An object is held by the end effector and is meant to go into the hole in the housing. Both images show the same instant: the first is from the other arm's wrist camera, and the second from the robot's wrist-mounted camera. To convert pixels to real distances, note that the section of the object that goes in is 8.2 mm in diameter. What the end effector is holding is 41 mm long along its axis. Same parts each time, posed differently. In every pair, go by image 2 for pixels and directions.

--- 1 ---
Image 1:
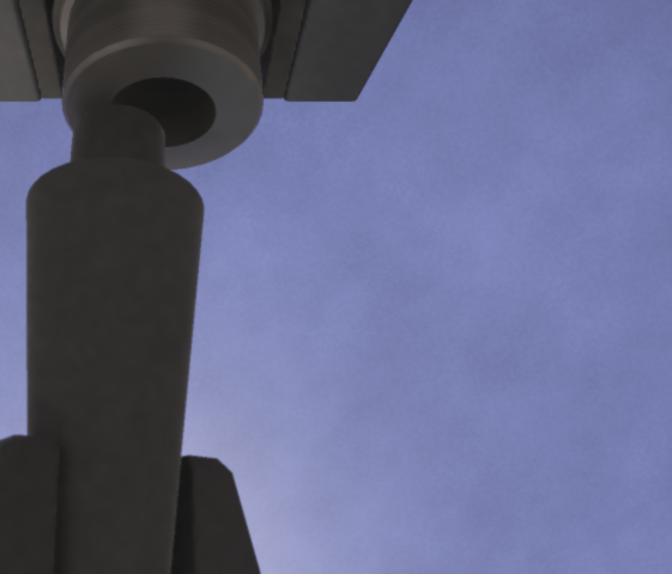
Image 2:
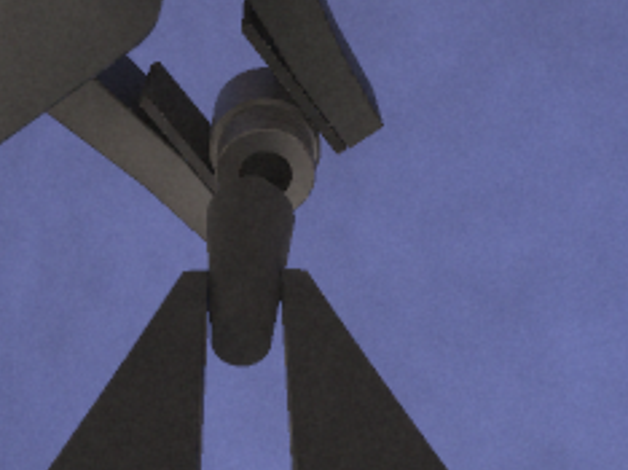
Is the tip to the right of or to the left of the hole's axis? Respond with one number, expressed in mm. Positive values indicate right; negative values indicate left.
-2.3
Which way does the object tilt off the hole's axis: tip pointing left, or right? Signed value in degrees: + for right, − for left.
1
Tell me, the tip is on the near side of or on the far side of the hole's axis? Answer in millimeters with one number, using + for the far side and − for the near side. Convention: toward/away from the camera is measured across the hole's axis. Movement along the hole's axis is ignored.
3.4
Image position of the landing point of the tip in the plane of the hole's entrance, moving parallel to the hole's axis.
x=252, y=192
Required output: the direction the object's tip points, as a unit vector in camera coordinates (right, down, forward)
[0.03, -0.34, 0.94]

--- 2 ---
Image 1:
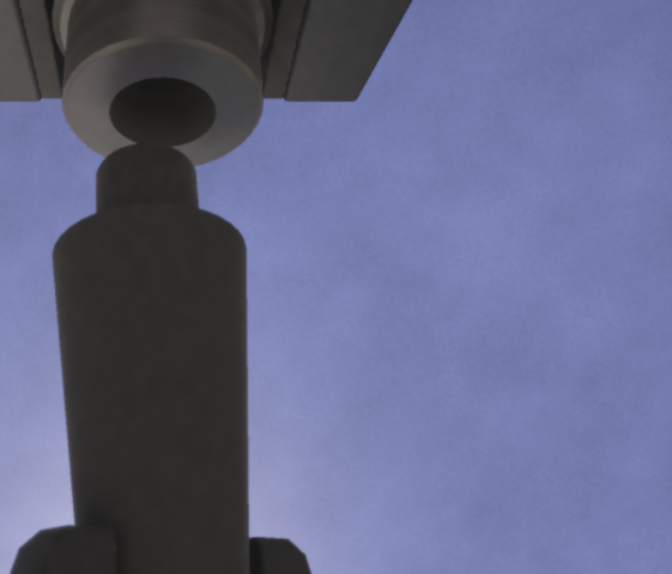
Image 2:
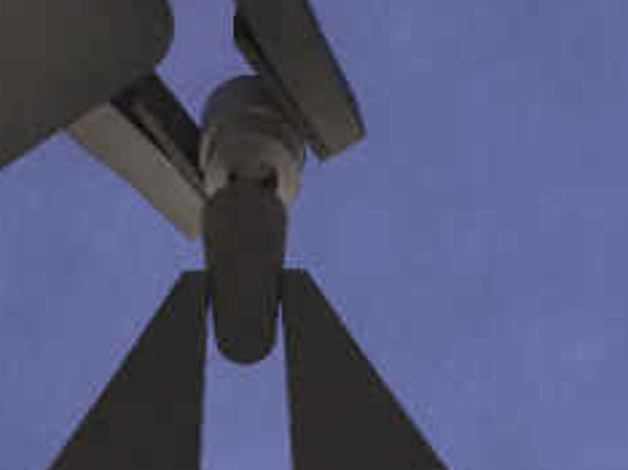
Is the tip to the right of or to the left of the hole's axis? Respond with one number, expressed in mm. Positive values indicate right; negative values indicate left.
-1.6
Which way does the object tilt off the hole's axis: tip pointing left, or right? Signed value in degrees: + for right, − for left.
0
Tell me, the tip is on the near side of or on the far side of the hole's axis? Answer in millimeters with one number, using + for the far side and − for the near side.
0.0
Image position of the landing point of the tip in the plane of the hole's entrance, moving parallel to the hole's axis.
x=243, y=181
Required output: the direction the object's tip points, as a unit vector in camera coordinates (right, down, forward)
[-0.02, -0.31, 0.95]

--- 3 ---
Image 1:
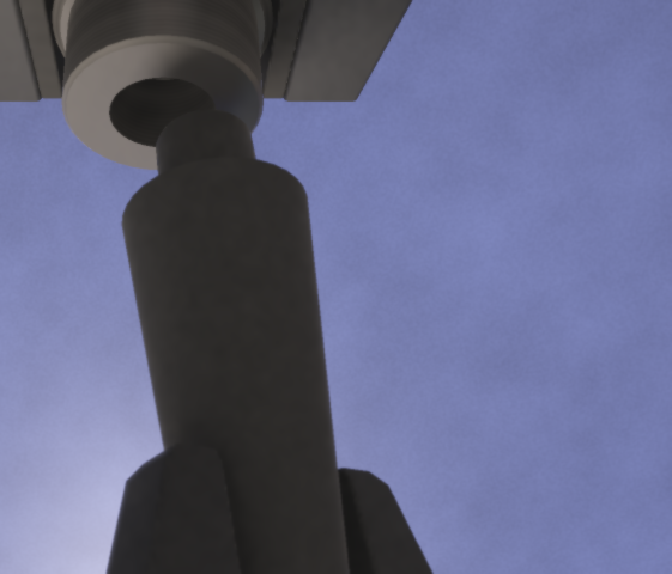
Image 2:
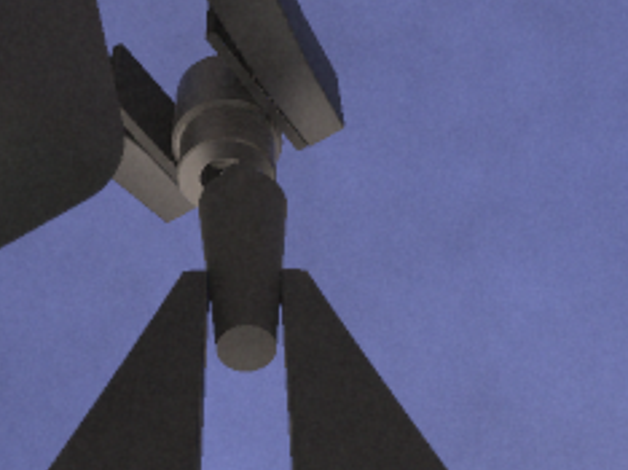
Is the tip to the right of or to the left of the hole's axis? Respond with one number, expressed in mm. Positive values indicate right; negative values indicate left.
2.7
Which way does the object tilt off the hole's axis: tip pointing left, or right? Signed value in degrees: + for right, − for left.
-1
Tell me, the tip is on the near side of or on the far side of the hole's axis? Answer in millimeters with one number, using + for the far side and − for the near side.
-2.2
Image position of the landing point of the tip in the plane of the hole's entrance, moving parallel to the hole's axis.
x=242, y=169
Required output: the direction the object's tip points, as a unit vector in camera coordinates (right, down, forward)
[-0.03, -0.43, 0.90]

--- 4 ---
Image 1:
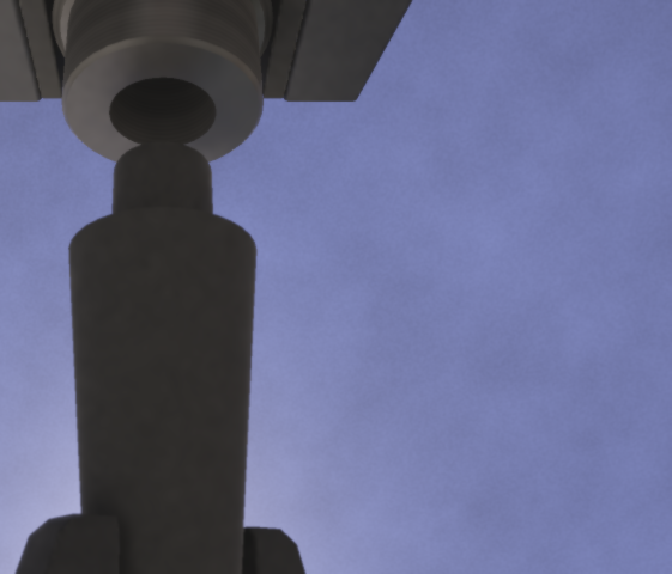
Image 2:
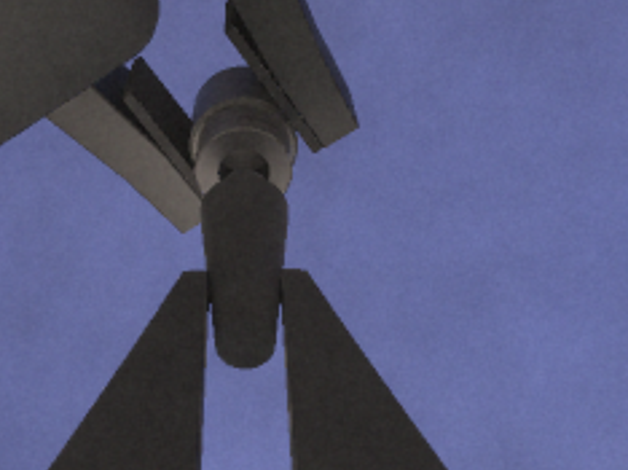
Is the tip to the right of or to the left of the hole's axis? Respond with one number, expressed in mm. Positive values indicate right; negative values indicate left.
0.0
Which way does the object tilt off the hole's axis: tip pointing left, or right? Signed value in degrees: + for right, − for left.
0
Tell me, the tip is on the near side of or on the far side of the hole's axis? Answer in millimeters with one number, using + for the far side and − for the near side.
0.0
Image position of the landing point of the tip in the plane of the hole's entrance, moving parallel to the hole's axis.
x=244, y=172
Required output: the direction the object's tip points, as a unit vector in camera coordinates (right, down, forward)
[-0.02, -0.38, 0.92]
